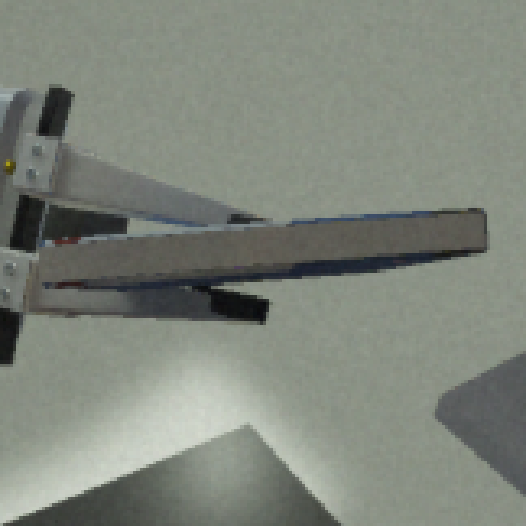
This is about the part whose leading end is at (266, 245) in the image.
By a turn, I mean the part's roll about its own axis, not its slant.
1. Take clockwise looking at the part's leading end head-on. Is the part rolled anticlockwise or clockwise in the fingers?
anticlockwise
